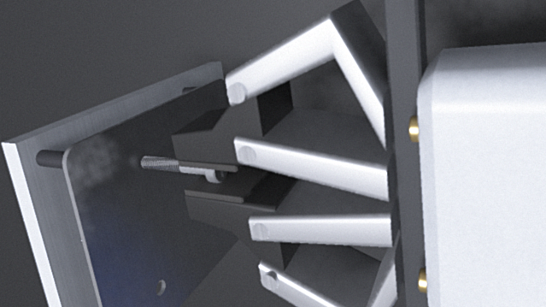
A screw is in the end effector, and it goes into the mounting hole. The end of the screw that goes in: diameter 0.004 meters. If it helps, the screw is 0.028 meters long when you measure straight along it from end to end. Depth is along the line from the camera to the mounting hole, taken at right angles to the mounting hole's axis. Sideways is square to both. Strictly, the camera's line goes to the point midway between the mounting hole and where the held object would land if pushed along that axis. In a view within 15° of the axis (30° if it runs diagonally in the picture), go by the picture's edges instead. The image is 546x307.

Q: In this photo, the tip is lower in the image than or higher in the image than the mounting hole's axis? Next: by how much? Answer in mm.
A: higher, 37.3 mm
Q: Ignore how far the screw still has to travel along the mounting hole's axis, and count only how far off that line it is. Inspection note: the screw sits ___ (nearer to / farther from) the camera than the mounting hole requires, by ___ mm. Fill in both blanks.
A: Nearer to, 23.7 mm
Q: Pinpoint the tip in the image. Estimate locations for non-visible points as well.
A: (145, 162)
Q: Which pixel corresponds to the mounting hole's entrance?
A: (160, 287)
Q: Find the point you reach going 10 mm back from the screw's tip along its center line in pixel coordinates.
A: (170, 164)
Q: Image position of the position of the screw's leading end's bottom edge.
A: (143, 168)
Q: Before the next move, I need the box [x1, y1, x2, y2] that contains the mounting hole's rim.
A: [155, 280, 165, 295]
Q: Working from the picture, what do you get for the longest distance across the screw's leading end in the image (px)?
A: 13 px
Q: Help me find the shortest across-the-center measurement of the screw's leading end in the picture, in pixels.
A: 8 px
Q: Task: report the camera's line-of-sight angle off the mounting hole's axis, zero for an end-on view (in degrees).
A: 54°
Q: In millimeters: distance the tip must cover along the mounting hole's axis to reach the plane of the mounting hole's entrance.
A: 1.5 mm
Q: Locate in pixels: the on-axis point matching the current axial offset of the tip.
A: (164, 288)
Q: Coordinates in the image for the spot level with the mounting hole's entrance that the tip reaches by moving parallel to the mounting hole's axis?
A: (141, 161)
